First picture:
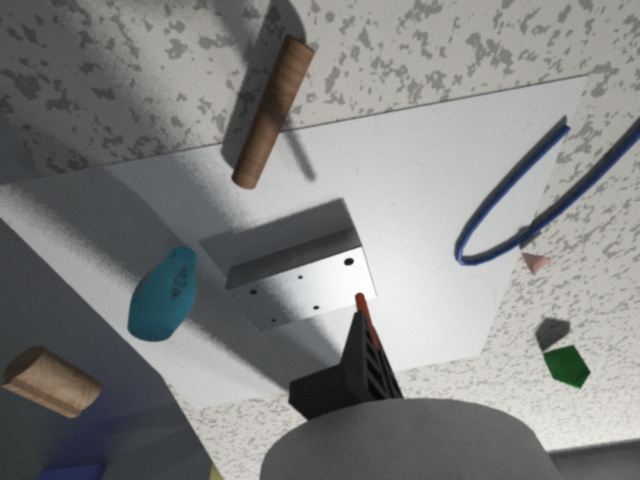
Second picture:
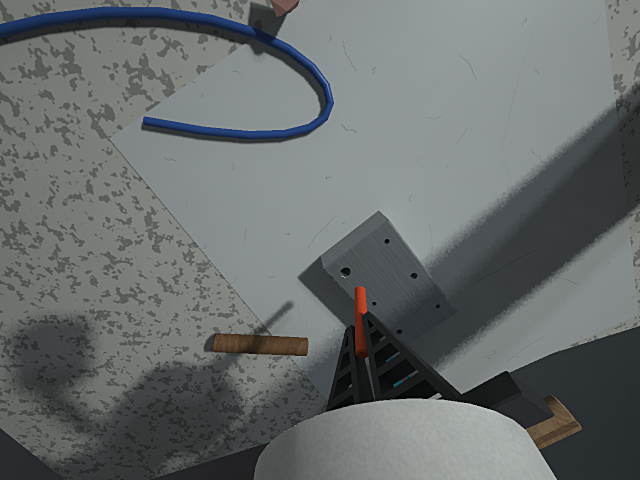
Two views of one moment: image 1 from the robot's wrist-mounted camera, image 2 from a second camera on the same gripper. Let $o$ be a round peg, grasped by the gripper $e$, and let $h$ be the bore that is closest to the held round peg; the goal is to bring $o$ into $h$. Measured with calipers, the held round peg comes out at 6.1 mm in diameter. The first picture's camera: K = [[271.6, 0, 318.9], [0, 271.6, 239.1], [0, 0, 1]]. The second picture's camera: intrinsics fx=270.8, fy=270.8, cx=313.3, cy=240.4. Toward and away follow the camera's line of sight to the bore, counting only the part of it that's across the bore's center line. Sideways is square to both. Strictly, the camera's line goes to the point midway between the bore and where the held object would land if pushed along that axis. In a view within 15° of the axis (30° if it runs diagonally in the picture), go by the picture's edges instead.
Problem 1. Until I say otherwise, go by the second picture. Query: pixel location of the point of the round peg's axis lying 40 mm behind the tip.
[362, 353]
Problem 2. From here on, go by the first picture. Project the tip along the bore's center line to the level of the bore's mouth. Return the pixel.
[350, 266]
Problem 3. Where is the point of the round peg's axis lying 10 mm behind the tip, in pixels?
[361, 306]
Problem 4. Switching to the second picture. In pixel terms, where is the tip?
[359, 289]
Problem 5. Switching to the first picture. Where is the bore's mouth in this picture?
[349, 261]
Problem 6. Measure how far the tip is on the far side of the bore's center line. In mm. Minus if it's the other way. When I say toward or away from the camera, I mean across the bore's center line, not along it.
4.1
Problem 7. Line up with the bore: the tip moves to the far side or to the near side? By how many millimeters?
Near side, 4.1 mm
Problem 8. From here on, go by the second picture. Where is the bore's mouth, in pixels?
[345, 272]
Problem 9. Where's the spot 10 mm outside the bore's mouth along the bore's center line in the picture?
[348, 280]
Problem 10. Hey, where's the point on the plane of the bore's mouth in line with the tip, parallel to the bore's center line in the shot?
[350, 268]
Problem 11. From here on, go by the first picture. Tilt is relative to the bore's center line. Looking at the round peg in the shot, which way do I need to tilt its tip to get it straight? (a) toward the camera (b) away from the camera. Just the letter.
a
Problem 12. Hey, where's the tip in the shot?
[359, 295]
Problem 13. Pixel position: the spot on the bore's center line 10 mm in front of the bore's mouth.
[352, 272]
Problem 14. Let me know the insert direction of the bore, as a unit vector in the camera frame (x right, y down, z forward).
[-0.11, -0.59, 0.80]
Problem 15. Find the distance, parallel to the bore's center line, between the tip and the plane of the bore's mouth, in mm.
24.8 mm
